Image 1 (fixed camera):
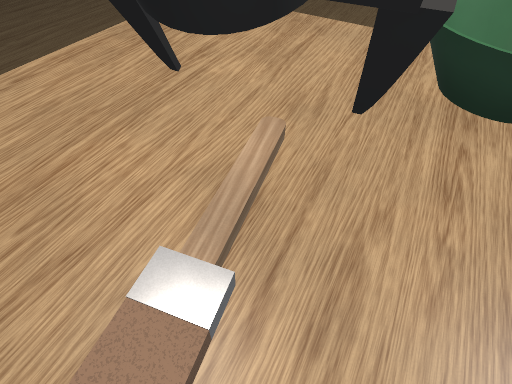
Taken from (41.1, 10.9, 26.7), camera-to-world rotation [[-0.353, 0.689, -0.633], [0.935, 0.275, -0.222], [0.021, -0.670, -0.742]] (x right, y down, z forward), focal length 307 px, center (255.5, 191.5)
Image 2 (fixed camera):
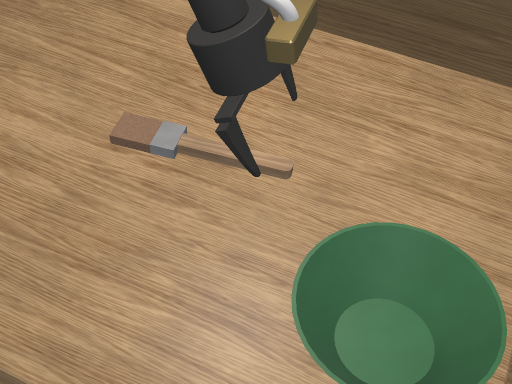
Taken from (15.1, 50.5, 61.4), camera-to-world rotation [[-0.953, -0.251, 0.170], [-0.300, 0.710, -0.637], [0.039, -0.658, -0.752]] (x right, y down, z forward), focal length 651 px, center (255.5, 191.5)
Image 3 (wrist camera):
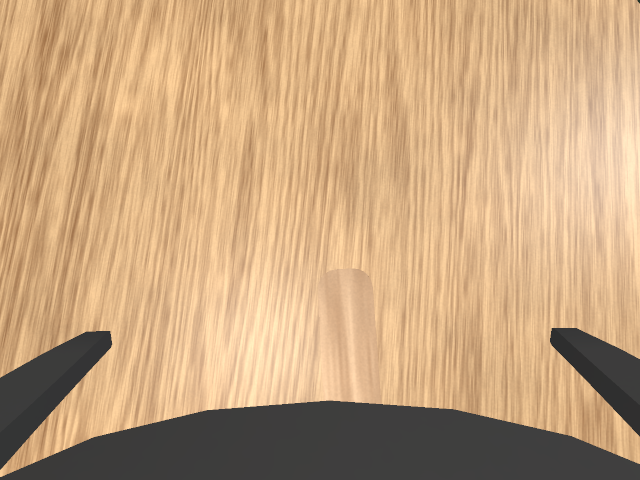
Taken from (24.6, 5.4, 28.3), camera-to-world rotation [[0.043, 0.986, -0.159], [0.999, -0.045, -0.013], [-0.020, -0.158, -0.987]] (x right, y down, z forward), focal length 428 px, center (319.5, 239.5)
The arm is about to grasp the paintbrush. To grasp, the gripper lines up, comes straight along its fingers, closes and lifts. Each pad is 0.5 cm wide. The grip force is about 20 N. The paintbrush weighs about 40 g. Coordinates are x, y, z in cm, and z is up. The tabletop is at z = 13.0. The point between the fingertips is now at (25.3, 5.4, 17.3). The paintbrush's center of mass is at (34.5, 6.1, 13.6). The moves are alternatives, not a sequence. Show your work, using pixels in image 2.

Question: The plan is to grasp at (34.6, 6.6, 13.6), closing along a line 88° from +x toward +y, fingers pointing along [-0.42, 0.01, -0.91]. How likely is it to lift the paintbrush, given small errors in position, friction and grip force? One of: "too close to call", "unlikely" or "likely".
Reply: Open fingertips: (163, 184) and (205, 114)
Their height above the table: 0.6 cm
Way in: clear.
The fingers overlap it by 0.7 cm from their tips.
Width at the pads: 1.8 cm
Once gripped, the pads press on it head-on.
Weight: about 40 g
Center of mass: (187, 144)
The pads can hold that.
Answer: likely

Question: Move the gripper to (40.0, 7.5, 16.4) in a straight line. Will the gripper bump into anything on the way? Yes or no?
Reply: Path of the gripper's tip: (277, 135) to (130, 120)
Height above the table: 4.3 cm to 3.4 cm
Nothing is in the way.
Answer: No

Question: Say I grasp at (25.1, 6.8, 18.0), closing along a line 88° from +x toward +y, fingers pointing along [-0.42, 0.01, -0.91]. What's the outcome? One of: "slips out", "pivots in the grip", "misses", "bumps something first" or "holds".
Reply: Open fingertips: (256, 180) and (292, 105)
Their height above the table: 5.0 cm
Way in: clear.
Between the pads: nothing. They close 4.0 cm short of it.
Answer: misses

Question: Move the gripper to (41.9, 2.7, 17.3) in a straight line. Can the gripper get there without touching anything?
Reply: Path of the gripper's tip: (277, 135) to (132, 81)
Height above the table: 4.3 cm to 4.3 cm
Nothing is in the way.
Answer: Yes.

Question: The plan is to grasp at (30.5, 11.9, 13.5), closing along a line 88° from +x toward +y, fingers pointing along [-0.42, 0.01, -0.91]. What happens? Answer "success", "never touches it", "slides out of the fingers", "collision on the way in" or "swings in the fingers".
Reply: Open fingertips: (181, 237) and (225, 157)
Their height above the table: 0.5 cm
Way in: a finger hits the paintbrush at (220, 151).
Answer: collision on the way in
